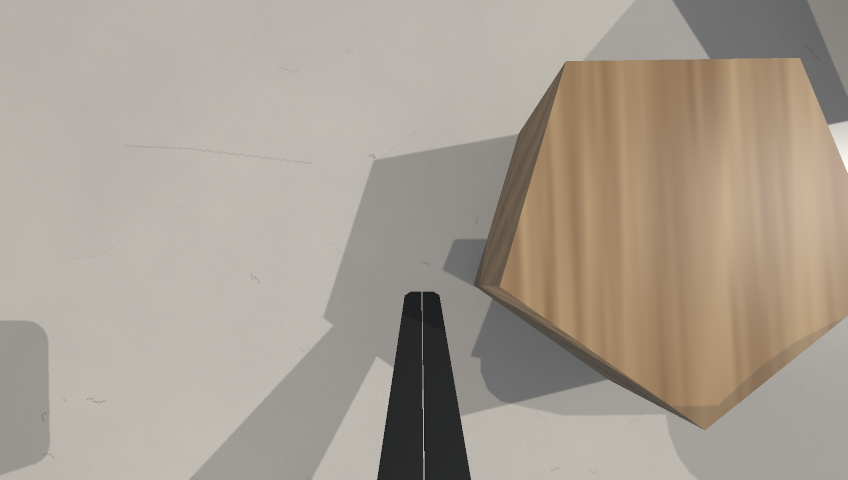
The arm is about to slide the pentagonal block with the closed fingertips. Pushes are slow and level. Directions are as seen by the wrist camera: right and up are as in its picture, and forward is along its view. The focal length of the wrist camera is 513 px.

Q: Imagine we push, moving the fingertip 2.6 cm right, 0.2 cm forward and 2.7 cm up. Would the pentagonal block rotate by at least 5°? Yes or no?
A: Yes
